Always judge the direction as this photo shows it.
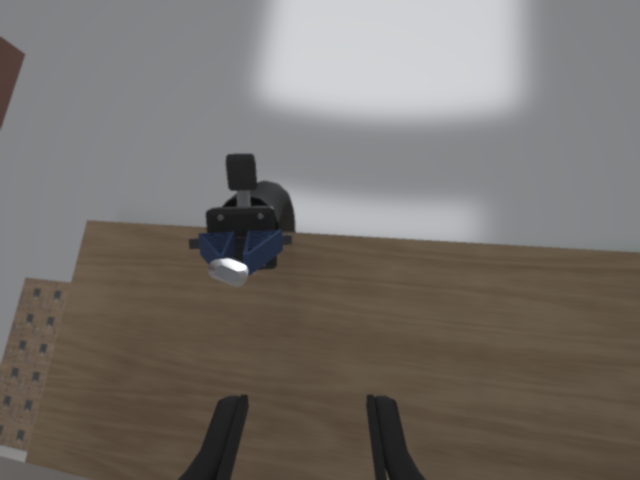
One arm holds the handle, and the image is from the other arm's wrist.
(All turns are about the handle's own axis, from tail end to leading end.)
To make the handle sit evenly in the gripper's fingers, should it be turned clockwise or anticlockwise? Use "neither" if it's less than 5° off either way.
Anticlockwise
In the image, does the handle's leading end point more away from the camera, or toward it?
Toward
